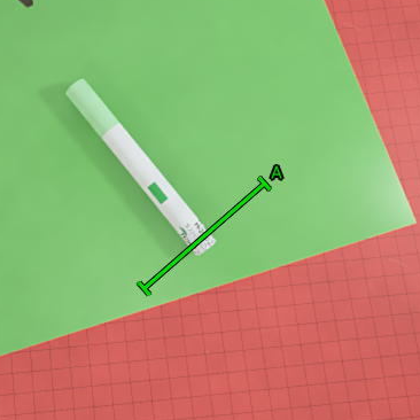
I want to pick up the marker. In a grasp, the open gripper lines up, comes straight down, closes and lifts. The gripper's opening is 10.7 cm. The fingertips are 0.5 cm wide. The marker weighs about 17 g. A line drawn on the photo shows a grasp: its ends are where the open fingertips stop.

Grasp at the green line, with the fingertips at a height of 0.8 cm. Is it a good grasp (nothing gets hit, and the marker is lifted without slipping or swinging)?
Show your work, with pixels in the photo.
Open fingertips: [144, 288] and [264, 183]
Way in: clear.
The fingers overlap it by 0.8 cm from their tips.
Width at the pads: 1.5 cm
Once gripped, the pads press on it about 5° from head-on.
Weight: about 17 g
Center of mass: [138, 164], 6.4 cm horizontally from the middle of where it's gripped
The pads can hold that.
Answer: Yes
